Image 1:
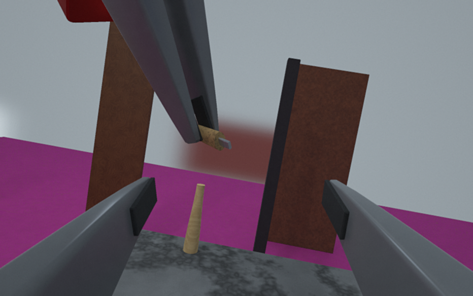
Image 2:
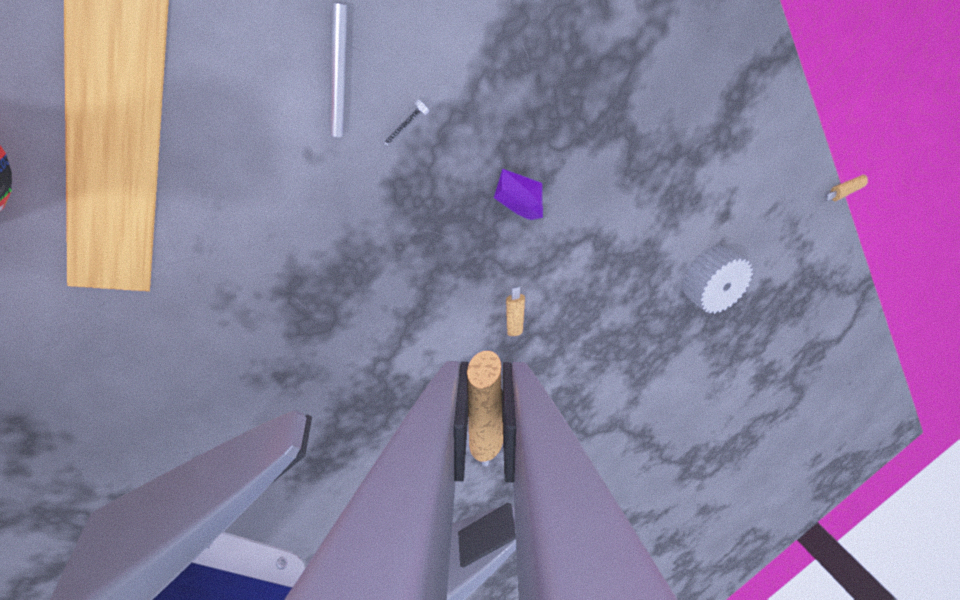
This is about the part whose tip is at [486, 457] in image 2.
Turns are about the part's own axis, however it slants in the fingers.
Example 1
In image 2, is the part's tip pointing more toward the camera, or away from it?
Away
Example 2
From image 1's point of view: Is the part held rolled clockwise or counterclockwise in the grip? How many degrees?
11° counterclockwise
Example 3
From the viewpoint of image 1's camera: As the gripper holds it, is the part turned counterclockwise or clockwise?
Counterclockwise
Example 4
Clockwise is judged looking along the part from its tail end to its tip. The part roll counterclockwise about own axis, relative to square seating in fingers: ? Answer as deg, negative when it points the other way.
-11
